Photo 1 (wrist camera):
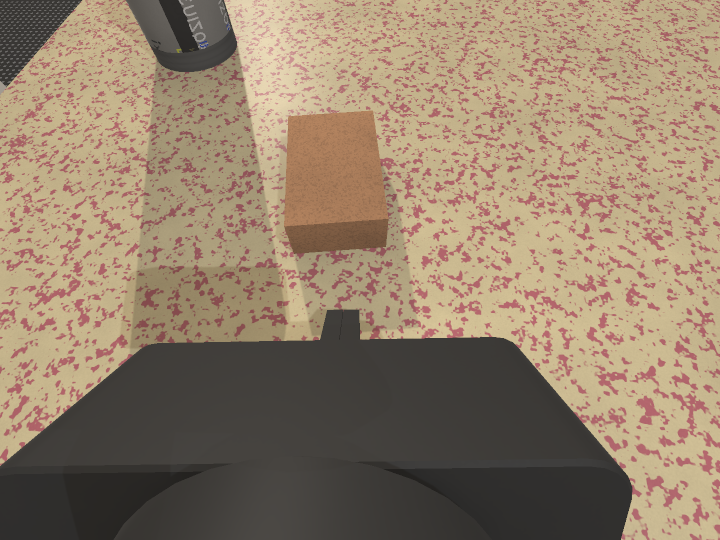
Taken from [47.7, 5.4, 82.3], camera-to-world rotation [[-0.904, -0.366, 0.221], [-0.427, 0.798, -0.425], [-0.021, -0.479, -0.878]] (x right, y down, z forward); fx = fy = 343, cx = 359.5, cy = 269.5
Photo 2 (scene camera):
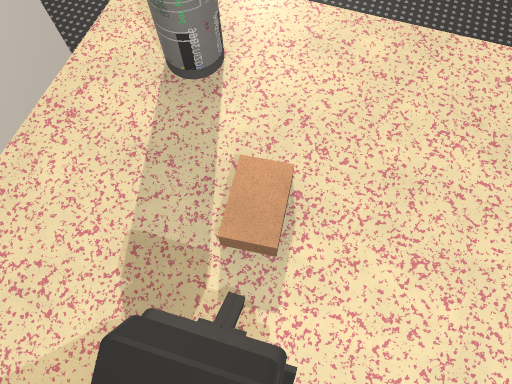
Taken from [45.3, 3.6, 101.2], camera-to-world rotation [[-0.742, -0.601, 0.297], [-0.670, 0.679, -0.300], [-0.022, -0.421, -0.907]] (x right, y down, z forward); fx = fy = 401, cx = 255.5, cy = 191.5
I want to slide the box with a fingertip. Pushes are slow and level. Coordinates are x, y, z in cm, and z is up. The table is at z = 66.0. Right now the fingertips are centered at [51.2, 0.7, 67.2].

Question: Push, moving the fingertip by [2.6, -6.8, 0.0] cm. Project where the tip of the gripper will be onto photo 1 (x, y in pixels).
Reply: [356, 197]

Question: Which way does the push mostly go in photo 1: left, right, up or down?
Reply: up

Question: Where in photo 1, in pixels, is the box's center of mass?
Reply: [335, 179]

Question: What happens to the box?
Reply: It slides, and turns counterclockwise by about 5° (seen from above).
